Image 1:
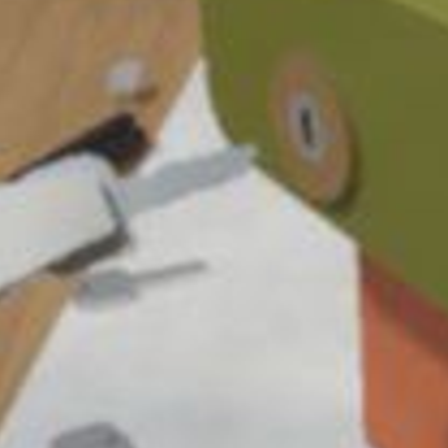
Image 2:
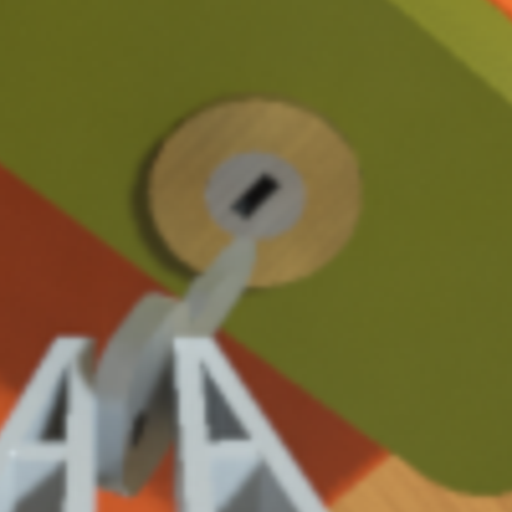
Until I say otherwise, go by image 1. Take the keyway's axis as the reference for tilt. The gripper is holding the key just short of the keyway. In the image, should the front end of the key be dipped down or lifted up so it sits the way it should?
down

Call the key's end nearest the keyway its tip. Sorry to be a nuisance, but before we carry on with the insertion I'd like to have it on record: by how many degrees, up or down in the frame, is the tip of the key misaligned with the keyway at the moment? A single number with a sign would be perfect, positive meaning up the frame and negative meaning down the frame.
+2.7°

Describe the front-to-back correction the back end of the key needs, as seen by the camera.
Leaning toward the camera

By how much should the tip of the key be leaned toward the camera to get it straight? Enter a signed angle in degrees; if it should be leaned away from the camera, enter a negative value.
-17.1°

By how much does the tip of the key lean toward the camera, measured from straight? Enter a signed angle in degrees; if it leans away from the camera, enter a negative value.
17.1°
